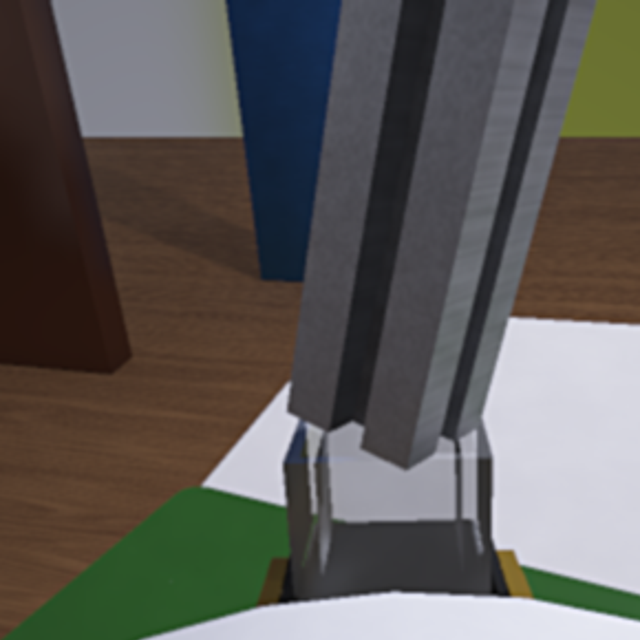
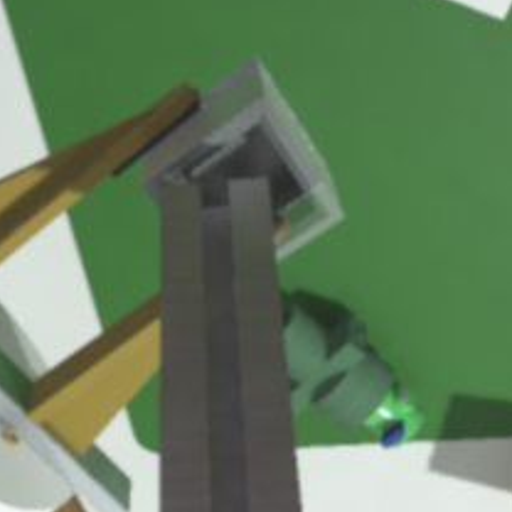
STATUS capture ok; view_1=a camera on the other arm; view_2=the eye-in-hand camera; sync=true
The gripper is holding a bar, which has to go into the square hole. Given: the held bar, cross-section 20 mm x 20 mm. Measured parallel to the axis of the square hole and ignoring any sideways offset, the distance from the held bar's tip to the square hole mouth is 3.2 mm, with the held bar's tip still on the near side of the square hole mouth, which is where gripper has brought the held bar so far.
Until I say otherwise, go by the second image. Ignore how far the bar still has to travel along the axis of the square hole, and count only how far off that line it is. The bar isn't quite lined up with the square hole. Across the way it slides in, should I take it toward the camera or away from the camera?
toward
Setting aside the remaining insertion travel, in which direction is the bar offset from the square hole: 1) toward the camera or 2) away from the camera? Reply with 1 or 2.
2
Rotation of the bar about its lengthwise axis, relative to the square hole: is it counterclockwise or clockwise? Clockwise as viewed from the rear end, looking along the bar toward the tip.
Clockwise
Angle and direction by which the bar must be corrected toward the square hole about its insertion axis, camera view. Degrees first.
32° counterclockwise
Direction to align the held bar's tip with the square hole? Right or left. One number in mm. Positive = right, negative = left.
5.7
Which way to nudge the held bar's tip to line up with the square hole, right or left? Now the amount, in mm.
Right, 5.7 mm
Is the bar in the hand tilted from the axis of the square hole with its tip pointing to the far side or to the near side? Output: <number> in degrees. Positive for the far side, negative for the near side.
-15
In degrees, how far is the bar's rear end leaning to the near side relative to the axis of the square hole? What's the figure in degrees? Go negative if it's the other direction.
-15
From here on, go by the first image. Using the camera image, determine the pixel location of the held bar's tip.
(385, 420)
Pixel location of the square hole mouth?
(388, 428)
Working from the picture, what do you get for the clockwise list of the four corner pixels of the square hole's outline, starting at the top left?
(325, 410), (455, 406), (462, 448), (312, 453)
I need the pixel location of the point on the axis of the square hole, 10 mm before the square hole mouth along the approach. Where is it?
(386, 362)
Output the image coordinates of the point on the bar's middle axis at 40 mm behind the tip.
(448, 112)
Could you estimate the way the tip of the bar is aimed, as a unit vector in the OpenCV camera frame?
[-0.16, 0.82, 0.54]
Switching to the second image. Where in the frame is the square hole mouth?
(243, 202)
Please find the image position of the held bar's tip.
(216, 226)
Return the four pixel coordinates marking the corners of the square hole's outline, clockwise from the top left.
(168, 190), (259, 124), (317, 213), (229, 272)
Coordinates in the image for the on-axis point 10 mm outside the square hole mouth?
(246, 221)
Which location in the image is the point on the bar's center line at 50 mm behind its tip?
(225, 417)
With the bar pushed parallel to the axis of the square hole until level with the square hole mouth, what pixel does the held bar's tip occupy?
(216, 219)
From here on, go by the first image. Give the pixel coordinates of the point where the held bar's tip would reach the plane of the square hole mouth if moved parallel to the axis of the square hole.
(386, 441)
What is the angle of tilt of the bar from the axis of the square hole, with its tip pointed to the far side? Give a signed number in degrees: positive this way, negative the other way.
9
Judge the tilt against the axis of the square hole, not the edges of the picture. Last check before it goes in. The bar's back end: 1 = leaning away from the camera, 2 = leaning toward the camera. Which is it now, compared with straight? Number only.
2
